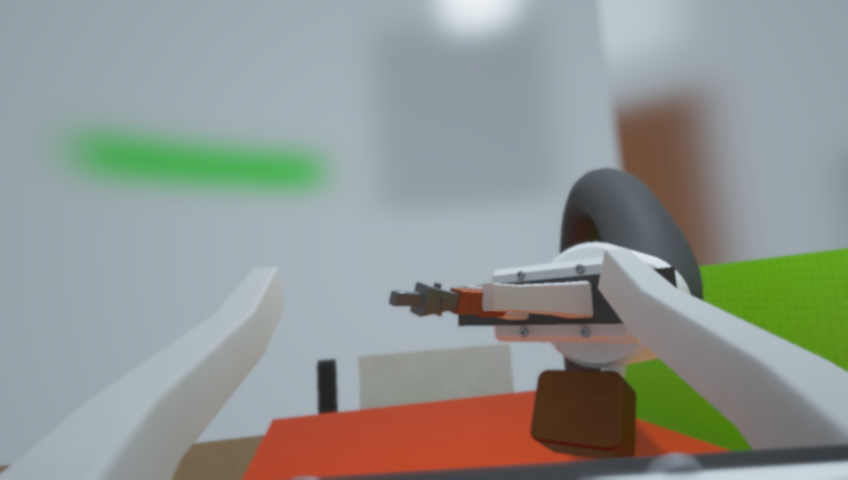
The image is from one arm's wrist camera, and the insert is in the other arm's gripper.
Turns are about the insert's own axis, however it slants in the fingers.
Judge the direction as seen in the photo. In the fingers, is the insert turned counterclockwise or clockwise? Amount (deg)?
clockwise, 20 deg
